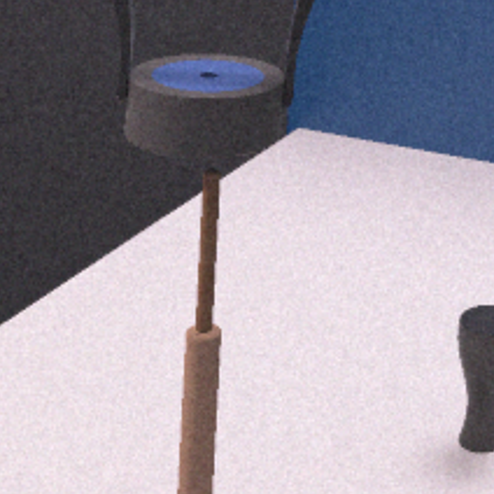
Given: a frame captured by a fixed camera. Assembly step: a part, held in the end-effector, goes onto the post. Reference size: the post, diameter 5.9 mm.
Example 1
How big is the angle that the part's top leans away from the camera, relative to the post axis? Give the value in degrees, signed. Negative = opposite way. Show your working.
If it were straight, the part would be seen about 70° from end-on
It's seen about 71° from end-on
Its top leans 71 - 70 = 1° away from the camera, so its bottom points towards the camera
=> 1
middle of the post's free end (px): (212, 170)
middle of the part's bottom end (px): (203, 133)
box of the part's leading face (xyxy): [124, 110, 280, 160]
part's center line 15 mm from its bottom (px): (207, 91)
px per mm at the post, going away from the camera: 1.1
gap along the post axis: 12.9 mm
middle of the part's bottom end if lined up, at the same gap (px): (214, 134)
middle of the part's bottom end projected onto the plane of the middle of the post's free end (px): (201, 169)
